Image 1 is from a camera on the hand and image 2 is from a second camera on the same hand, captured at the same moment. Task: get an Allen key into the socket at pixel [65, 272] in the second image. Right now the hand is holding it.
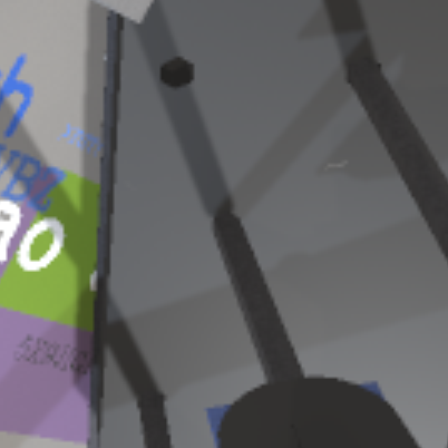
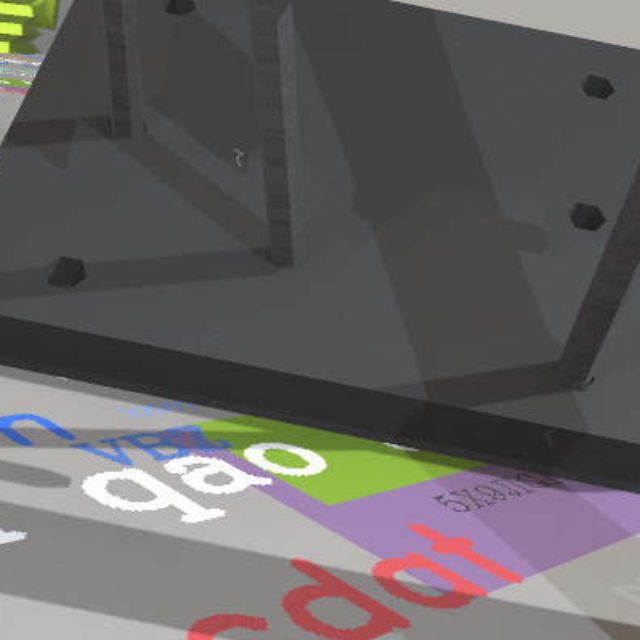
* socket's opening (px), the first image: (177, 72)
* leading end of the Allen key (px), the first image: (225, 223)
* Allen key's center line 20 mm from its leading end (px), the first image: (252, 293)
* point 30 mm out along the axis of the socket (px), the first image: (209, 187)
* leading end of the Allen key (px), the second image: (287, 254)
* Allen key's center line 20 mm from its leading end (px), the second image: (279, 135)
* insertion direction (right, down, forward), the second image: [-0.10, 0.57, 0.82]
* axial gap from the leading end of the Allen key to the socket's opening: 1 mm
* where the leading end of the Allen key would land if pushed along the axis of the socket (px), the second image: (287, 258)
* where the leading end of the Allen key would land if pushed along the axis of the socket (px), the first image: (224, 220)
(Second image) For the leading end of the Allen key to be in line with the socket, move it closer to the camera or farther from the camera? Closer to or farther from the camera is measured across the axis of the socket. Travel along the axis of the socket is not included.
closer
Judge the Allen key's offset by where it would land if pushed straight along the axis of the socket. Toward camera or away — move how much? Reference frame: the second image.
1 mm toward the camera.
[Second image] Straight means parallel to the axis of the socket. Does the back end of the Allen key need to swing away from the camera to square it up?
No
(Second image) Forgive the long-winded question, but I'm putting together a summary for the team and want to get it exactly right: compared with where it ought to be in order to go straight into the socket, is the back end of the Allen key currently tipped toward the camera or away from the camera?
Away
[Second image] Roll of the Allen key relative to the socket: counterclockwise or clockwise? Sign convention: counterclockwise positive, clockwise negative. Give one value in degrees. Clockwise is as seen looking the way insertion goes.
0
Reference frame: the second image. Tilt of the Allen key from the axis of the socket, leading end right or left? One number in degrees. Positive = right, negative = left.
6
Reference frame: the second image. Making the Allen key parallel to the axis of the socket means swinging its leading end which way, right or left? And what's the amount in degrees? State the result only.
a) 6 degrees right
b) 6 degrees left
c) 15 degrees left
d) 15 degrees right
b
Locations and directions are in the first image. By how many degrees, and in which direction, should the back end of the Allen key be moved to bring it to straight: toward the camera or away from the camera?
6°, away from the camera
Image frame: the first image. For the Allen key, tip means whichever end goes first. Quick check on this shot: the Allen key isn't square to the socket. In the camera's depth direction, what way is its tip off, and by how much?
Away from the camera, 6°
